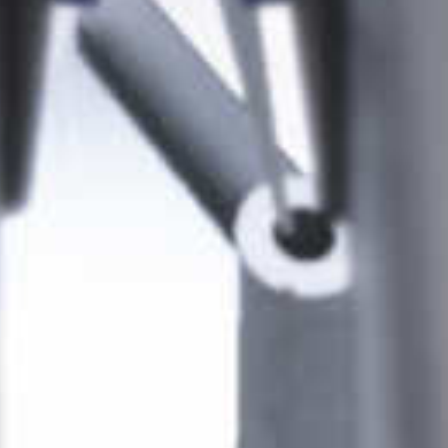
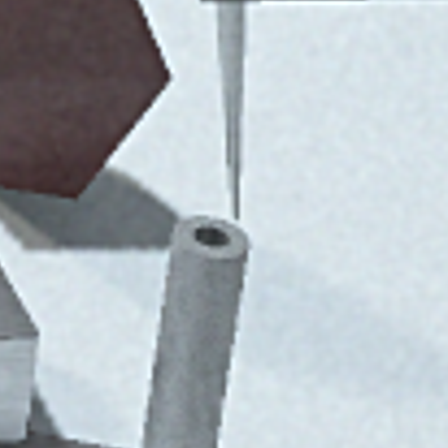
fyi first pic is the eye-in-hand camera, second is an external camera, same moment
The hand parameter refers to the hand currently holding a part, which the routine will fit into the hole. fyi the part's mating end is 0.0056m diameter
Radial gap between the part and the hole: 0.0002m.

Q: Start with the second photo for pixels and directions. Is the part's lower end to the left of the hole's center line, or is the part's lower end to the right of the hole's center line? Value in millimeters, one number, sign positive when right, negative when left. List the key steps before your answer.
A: Leading end at [235, 218], hole at [211, 236]
Gap along the axis ≈ 5.7 mm
Pushed straight in, it lands at [230, 248]
Its miss has a component of 20.7 px right
Scale that way ≈ 6.46 px/mm
Offset = 20.7 / 6.46 = 3.2 mm
Answer: +3.2
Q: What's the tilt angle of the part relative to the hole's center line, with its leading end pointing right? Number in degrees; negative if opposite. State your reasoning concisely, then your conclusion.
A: Leading end at [235, 218]
30 mm back along its center line: [231, 67]
If it were straight, that would be at [261, 54]
The difference has a component of 27.2 px left
At about 6.7 px/mm, that's 27.2 / 6.7 = 4.1 mm
Its back end leans asin(4.1 / 30) = 8° that way, so its leading end points right
Answer: +8
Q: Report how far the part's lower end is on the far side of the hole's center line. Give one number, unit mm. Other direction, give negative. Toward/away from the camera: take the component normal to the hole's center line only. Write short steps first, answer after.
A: The second photo: leading end at [235, 218], hole at [211, 236]
The first photo: leading end at [285, 228], hole at [304, 234]
Let g be the gap along the axis, d the offset away from the second photo's camera, and s the offset to the right in the second photo
s ≈ 3.2 mm
In the second photo it looks 3.5 mm out along the axis: 0.85 g + 0.53 d = 3.5
In the first photo it looks -1.6 mm across the axis (right is positive): 0.98 d + 0.22 s = -1.6
Solving: g = 5.6 mm, d = -2.4 mm
Answer: -2.4
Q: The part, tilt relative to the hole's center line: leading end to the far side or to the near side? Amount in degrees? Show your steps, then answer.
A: If it were straight, the part would be seen about 58° from end-on
It's seen about 50° from end-on
Its back end leans 58 - 50 = 8° to the near side, so its leading end points to the far side
Answer: far side, 8 deg
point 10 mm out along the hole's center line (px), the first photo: [307, 163]
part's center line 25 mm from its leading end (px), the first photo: [239, 8]
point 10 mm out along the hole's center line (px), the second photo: [219, 184]
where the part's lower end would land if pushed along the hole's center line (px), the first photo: [284, 267]
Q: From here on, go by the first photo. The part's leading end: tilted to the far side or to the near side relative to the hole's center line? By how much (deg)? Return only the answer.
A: near side, 6 deg
